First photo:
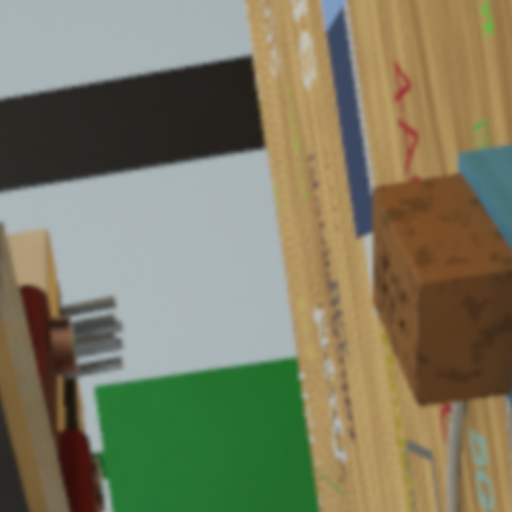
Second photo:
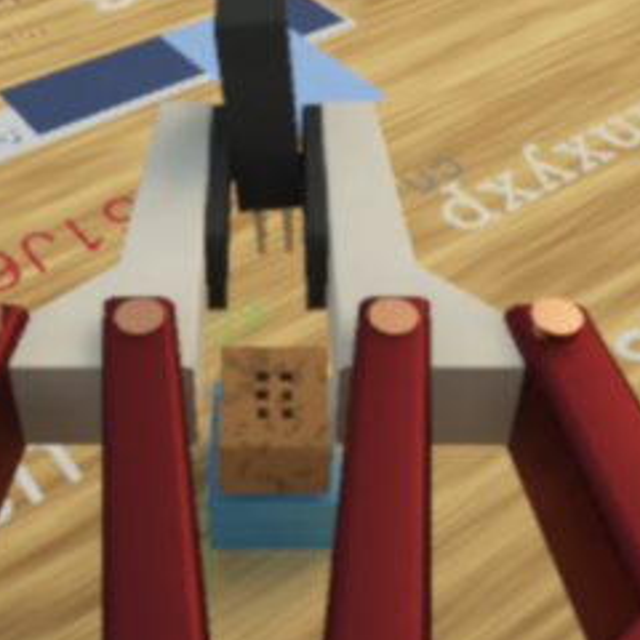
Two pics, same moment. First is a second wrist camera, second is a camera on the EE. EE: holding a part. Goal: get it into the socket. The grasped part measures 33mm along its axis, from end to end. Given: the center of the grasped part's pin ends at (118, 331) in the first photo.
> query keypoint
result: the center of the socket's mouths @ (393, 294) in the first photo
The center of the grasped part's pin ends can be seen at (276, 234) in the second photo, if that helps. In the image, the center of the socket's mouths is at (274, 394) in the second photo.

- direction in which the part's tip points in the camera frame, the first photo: [0.96, -0.18, -0.22]
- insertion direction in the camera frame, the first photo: [0.98, -0.15, -0.11]
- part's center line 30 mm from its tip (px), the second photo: (252, 26)
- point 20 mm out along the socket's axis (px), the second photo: (275, 295)
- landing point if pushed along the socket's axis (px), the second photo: (274, 390)
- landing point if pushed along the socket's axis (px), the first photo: (391, 290)

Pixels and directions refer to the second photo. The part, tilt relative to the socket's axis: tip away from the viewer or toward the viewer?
toward

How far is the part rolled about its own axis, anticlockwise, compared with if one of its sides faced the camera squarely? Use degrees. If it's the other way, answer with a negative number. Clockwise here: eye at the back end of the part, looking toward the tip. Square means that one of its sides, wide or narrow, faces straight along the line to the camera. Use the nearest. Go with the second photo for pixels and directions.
-4

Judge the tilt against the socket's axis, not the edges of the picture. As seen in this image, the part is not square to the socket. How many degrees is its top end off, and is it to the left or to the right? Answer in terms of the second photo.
5 degrees, to the left

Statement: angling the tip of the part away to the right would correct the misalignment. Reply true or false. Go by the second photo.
false

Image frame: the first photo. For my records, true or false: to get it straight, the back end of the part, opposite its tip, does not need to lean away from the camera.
True

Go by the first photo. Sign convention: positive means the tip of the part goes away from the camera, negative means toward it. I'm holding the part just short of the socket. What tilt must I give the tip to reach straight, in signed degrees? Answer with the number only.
6
